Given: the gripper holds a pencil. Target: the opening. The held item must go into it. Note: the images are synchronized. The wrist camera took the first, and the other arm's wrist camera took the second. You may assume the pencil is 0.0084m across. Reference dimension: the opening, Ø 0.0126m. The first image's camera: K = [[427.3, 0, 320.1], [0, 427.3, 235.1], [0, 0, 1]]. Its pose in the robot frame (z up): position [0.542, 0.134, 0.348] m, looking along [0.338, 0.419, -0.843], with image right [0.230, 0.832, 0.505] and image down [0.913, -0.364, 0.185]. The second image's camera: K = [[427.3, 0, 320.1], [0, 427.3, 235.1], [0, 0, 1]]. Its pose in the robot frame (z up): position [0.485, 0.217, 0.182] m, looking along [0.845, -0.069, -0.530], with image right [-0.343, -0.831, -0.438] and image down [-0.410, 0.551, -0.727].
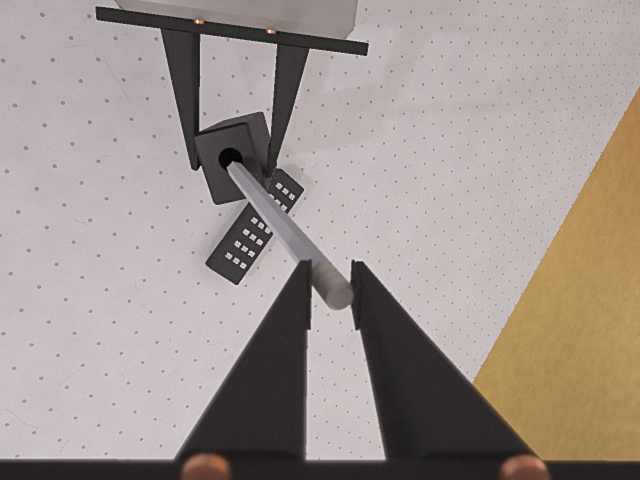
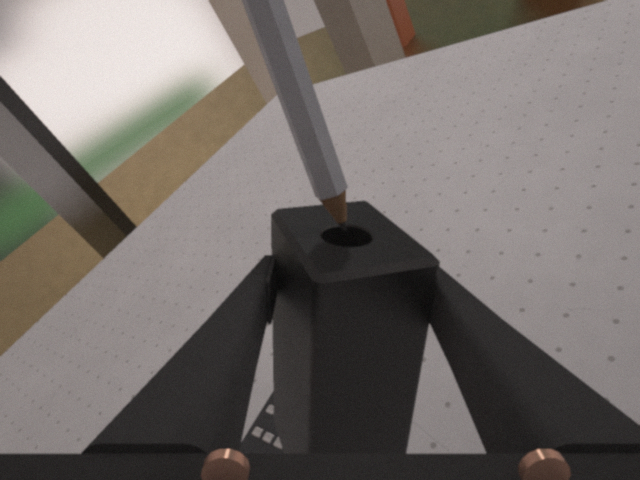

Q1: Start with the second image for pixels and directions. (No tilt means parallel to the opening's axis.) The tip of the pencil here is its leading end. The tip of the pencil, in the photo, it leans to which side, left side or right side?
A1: right

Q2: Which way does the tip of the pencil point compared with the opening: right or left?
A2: Right

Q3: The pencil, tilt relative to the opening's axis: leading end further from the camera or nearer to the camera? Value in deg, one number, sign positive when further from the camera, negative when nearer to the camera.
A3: -0.4

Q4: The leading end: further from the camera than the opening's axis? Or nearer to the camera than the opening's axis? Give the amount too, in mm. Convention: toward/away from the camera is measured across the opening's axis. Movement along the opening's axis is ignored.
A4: further, 2.2 mm

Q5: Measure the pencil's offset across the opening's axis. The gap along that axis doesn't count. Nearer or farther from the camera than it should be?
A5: farther

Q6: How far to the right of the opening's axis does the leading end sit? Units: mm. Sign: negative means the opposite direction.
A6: -0.5

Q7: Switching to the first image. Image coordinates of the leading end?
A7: (230, 164)

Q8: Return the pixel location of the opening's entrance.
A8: (230, 159)

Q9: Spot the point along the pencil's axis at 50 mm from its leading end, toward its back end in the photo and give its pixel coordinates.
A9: (254, 192)

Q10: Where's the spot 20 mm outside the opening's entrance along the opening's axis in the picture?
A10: (223, 167)

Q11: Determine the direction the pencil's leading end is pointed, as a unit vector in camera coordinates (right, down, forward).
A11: [-0.38, -0.39, 0.84]

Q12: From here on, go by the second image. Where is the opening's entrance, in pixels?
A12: (346, 235)

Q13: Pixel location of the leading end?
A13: (345, 230)

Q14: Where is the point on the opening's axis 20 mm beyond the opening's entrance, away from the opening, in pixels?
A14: (352, 154)

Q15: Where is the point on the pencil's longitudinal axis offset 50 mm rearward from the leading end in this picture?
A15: (269, 19)

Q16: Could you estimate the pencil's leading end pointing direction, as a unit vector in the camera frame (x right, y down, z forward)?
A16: [0.33, 0.87, 0.37]

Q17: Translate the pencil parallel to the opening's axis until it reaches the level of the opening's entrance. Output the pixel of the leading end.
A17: (345, 231)

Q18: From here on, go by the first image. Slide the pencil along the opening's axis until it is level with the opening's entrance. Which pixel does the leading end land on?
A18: (231, 164)
